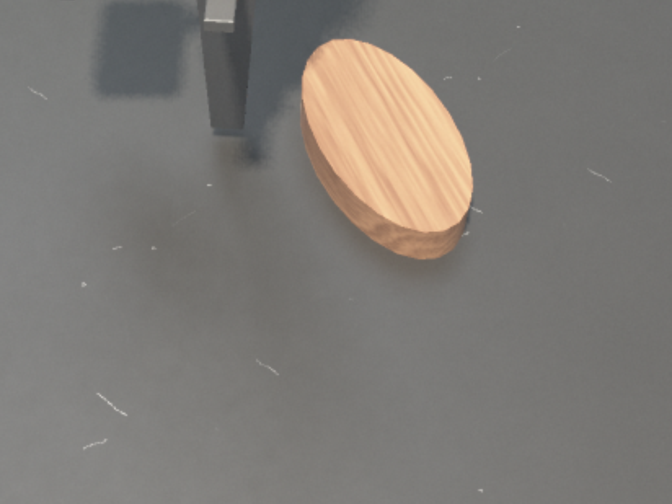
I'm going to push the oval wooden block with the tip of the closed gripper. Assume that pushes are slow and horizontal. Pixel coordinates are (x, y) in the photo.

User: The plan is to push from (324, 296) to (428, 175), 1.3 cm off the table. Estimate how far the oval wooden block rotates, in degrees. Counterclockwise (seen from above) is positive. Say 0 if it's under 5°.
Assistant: 27
